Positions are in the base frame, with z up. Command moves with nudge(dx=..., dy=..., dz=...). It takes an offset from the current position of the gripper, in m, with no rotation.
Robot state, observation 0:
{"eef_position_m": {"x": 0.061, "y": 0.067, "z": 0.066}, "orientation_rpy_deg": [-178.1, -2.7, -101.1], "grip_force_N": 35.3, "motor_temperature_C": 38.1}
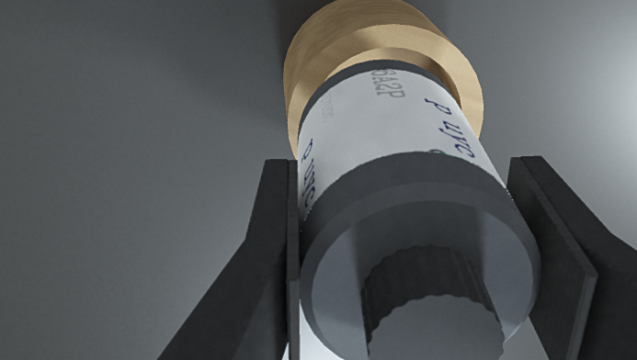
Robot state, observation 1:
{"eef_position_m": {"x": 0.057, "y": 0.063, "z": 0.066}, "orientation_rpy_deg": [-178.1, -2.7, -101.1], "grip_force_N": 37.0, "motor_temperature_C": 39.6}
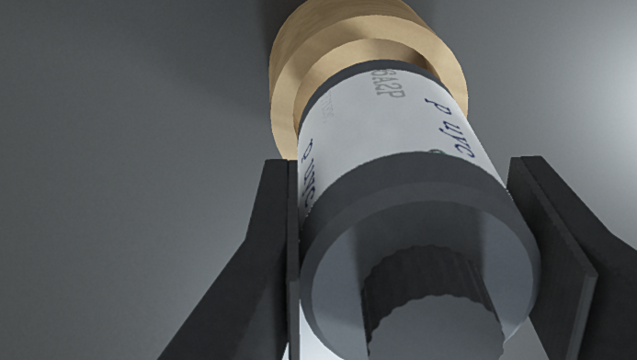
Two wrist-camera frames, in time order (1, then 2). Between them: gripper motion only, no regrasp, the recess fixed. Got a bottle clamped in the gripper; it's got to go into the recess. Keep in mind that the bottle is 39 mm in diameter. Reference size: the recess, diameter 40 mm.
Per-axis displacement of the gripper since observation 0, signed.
{"x": -0.004, "y": -0.004, "z": 0.000}

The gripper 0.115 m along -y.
nudge(dx=0.000, dy=-0.115, dz=0.000)
